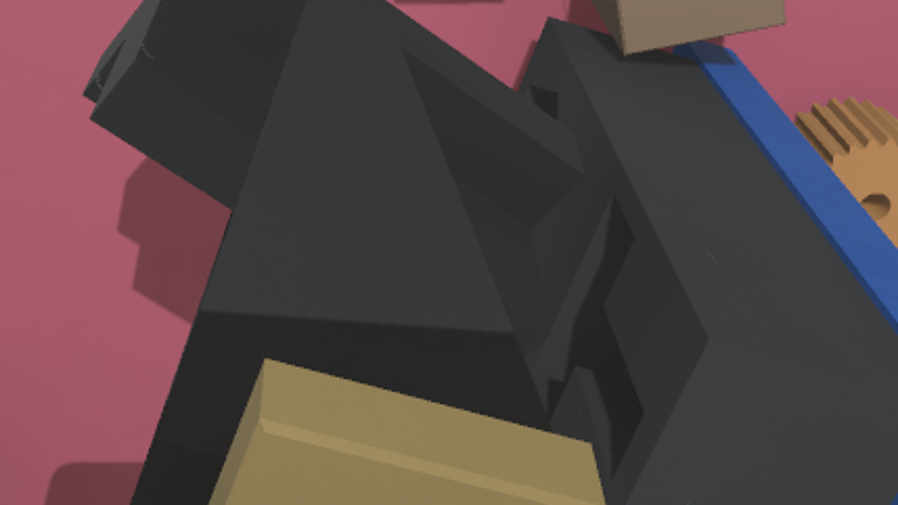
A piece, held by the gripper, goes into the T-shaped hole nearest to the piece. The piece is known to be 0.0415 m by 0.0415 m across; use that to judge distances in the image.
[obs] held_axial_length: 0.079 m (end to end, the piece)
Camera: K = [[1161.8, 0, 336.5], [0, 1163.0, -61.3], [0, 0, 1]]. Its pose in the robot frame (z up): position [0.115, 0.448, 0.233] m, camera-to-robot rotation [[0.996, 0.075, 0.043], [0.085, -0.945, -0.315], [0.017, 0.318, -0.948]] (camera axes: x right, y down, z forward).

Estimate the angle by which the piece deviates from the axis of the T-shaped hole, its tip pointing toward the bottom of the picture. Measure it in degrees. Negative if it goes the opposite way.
16

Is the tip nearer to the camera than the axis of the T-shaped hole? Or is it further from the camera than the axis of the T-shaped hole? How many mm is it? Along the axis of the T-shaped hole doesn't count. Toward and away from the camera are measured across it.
Further, 3 mm

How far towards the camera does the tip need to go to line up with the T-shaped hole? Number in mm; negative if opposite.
3

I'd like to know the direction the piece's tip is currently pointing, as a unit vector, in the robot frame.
[0.85, -0.53, 0.01]

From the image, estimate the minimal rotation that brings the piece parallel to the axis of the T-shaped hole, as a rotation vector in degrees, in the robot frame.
[0, 0, 19]

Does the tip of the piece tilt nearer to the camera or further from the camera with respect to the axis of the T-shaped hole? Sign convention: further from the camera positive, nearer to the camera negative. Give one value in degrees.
10

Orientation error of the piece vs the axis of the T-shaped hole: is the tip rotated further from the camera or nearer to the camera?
Further

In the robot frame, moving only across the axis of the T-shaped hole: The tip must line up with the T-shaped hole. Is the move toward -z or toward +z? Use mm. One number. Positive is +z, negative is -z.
8

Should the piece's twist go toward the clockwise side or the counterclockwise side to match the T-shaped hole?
counterclockwise

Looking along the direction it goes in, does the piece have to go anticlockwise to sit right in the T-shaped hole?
Yes

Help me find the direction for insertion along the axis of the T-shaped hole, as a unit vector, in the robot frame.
[0.97, -0.23, 0.00]

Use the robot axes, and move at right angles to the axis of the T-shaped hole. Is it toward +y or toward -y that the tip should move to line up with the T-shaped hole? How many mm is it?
-y, 7 mm
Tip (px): (512, 274)
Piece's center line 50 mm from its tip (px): (283, 122)
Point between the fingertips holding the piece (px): (293, 85)
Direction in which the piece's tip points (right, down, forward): [0.80, 0.57, 0.20]
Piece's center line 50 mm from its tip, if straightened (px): (240, 199)
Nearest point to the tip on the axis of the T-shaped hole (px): (505, 333)
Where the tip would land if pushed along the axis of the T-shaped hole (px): (601, 298)
